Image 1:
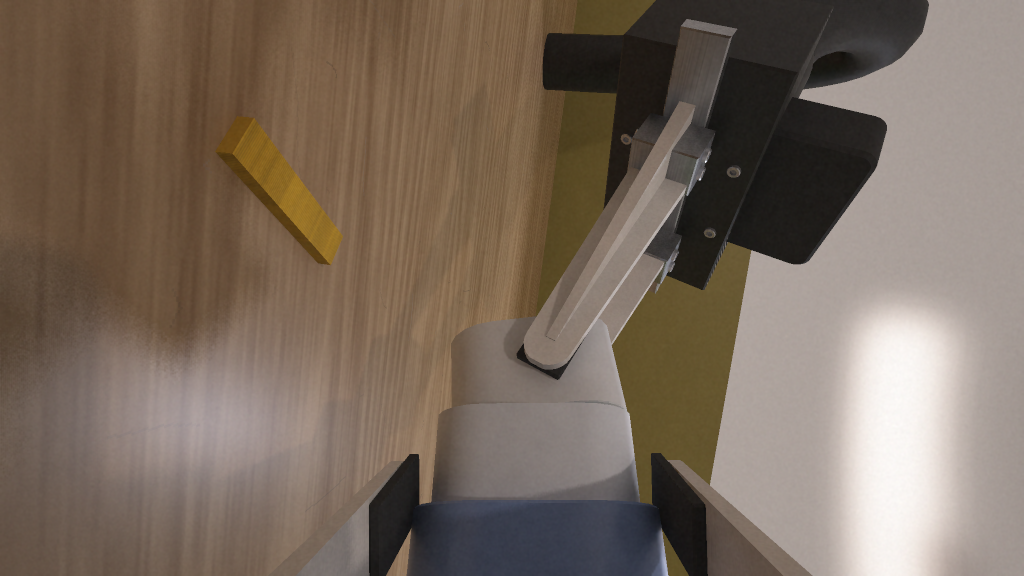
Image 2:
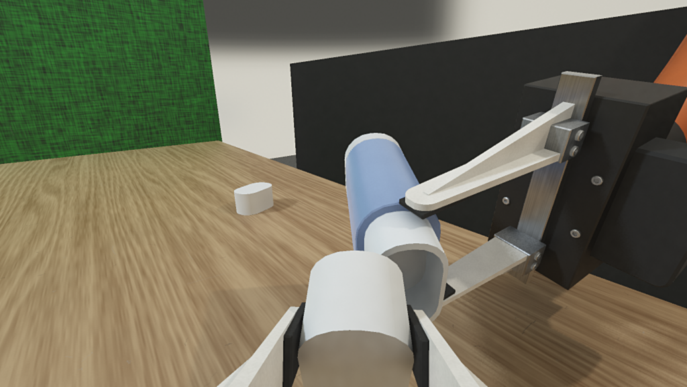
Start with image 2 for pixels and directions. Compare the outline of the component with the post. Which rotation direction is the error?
Clockwise
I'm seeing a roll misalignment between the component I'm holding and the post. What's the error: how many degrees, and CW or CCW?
2° CW
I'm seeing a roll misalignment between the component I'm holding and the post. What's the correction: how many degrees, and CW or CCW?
2° CCW
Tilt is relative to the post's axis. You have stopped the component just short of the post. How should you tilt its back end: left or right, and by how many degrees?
Right, 6°
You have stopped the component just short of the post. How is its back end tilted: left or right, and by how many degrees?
Left, 6°
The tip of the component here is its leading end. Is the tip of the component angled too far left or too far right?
Too far right
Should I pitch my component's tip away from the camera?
Yes.
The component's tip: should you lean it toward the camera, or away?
away
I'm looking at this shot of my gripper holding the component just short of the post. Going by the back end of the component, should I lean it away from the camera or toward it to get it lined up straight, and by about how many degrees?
Toward the camera, 4°
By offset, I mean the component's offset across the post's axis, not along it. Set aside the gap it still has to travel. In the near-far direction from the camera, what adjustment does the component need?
Move it farther from the camera.
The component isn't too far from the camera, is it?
No, it isn't.
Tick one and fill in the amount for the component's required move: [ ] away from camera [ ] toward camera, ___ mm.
Away from camera, 5 mm
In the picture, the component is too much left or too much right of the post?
Too much left
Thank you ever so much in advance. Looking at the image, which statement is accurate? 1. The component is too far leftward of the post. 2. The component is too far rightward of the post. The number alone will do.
1
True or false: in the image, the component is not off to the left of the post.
False
